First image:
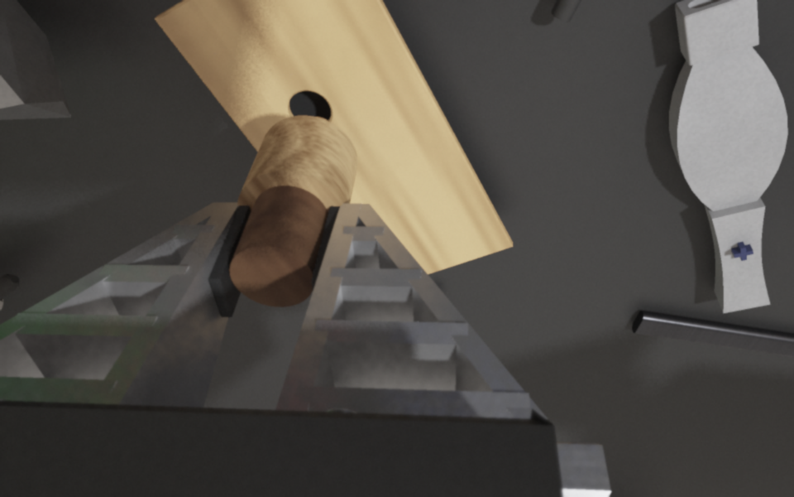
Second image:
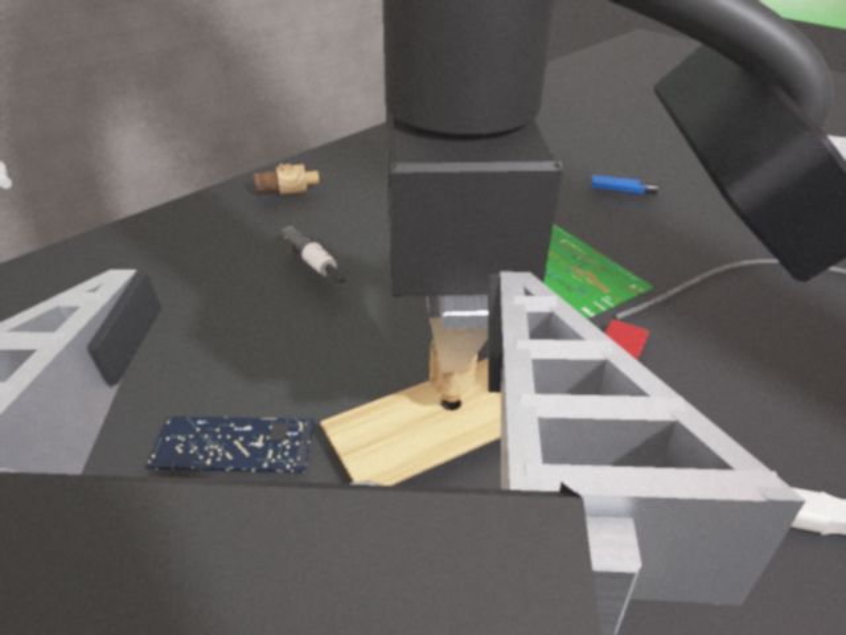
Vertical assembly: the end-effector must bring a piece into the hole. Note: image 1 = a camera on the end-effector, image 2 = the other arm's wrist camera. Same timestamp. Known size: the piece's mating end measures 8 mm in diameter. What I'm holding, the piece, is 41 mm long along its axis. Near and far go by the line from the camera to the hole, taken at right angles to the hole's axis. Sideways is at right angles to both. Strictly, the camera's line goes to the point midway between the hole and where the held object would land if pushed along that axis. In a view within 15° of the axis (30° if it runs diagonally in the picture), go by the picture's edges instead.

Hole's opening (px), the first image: (309, 111)
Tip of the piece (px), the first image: (317, 133)
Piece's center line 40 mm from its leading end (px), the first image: (273, 273)
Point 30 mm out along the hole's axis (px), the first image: (277, 199)
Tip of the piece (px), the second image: (451, 394)
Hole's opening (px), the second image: (451, 402)
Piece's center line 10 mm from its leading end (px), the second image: (452, 377)
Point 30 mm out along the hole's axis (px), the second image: (454, 348)
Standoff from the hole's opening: 7.6 mm
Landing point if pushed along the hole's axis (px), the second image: (450, 407)
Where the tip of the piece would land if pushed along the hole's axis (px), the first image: (323, 114)
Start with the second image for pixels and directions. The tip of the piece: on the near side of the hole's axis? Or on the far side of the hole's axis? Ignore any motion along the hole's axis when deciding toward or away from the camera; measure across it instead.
Near side
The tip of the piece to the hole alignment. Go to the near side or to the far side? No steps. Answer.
Far side
